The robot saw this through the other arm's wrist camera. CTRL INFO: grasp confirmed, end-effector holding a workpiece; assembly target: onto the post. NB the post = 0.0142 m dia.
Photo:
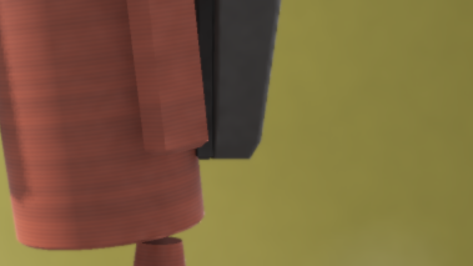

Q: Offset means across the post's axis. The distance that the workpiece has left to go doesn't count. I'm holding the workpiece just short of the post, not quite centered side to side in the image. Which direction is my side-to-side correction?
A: Rightward.

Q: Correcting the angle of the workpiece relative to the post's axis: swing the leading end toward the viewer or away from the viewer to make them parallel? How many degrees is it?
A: toward, 1.3°

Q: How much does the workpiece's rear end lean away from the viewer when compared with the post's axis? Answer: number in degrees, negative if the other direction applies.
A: -1.3
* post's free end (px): (159, 240)
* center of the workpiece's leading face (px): (111, 227)
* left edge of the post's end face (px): (136, 240)
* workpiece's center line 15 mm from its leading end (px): (89, 62)
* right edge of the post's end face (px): (182, 240)
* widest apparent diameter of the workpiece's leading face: 188 px
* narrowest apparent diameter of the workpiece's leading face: 37 px
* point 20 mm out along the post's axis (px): (160, 16)
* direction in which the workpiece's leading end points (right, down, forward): [0.12, 0.95, 0.29]
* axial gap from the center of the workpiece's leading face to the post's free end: 1.2 mm
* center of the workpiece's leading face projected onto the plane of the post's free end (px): (111, 240)
